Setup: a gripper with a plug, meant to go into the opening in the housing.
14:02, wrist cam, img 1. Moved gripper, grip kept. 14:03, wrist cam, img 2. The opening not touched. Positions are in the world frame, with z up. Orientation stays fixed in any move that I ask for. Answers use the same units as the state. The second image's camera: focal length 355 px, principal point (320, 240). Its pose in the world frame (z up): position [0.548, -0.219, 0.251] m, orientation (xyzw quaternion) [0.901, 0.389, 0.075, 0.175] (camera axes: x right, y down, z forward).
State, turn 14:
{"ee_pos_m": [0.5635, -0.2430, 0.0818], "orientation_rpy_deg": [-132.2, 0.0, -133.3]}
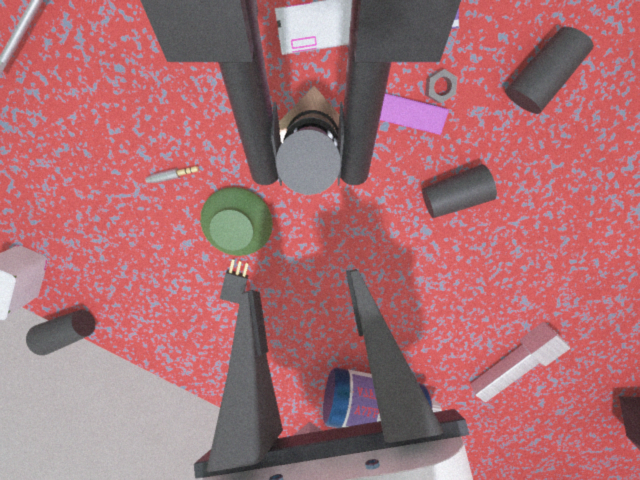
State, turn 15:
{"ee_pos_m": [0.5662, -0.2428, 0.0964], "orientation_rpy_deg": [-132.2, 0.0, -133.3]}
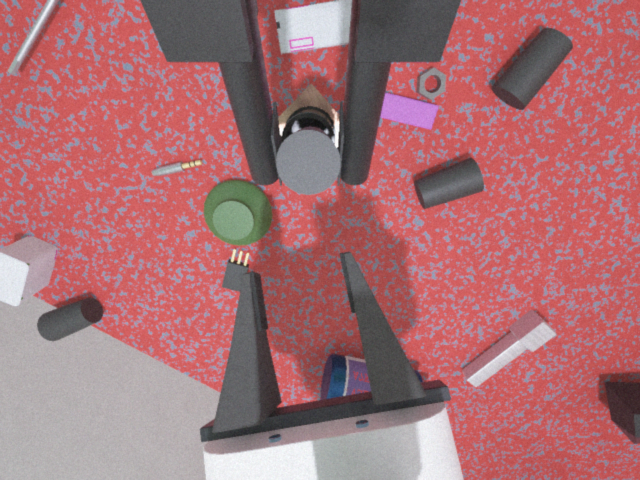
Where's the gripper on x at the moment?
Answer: 0.5662 m
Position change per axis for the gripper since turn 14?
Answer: [0.0027, 0.0002, 0.0146]
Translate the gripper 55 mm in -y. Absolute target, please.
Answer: [0.5662, -0.2978, 0.0964]
